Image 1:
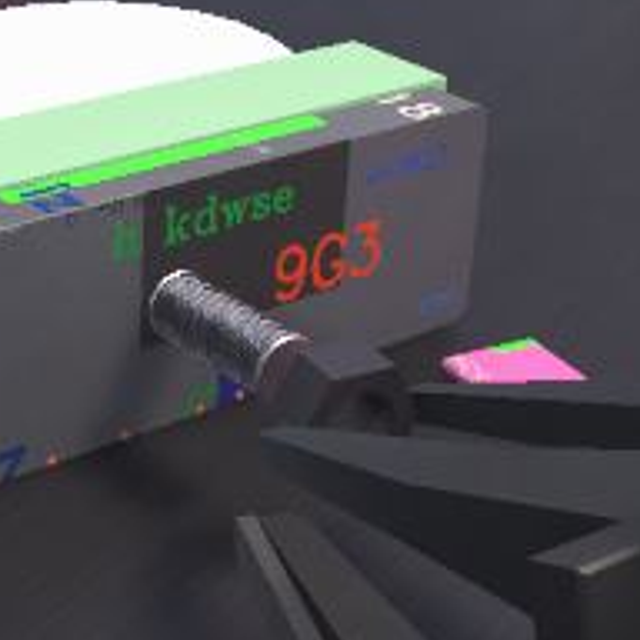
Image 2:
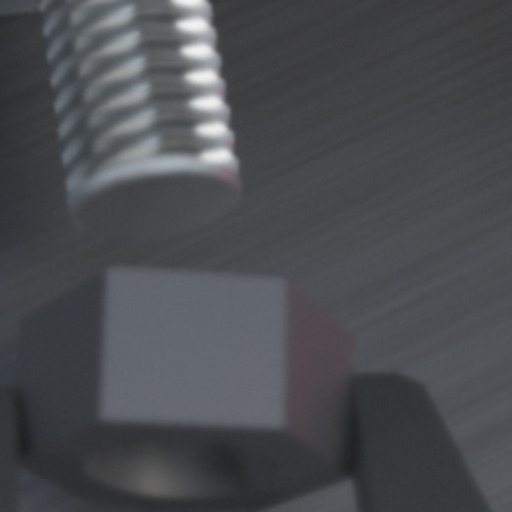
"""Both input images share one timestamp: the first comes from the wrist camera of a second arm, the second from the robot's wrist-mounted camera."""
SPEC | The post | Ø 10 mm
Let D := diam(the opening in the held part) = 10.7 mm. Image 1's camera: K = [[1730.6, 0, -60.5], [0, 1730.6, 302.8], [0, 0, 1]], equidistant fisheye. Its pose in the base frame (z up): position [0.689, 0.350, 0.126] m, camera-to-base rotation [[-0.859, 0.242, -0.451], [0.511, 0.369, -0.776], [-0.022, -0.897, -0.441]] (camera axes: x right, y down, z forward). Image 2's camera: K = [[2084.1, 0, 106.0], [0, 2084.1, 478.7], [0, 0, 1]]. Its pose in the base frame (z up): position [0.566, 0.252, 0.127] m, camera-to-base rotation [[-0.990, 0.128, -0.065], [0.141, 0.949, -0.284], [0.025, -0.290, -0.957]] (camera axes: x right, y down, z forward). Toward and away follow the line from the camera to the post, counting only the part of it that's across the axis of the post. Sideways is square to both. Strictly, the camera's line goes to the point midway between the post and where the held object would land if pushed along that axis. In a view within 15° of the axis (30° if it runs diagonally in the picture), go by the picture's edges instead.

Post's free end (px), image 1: [286, 370]
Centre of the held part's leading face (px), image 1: [323, 399]
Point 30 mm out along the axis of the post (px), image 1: [451, 471]
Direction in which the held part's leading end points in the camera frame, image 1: [-0.35, -0.41, 0.84]
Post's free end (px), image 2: [156, 206]
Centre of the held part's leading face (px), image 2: [187, 323]
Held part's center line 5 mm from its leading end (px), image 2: [184, 408]
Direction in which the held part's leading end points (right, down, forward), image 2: [0.04, -0.96, 0.29]
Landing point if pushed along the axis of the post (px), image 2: [169, 216]
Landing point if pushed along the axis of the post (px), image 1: [290, 378]

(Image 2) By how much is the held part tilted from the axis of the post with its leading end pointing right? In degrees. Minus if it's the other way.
10

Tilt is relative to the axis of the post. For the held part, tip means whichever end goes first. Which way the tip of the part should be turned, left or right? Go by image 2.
It should be turned to the left.

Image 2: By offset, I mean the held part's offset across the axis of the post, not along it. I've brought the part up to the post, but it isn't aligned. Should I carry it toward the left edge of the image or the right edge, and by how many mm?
The left edge, 0.6 mm

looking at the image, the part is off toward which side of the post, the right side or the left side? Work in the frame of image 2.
the right side

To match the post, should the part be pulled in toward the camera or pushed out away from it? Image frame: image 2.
Pulled in

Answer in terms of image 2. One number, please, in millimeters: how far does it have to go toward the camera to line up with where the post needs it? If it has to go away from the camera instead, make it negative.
+1.6 mm

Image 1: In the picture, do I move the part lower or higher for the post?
Move it higher in the picture.
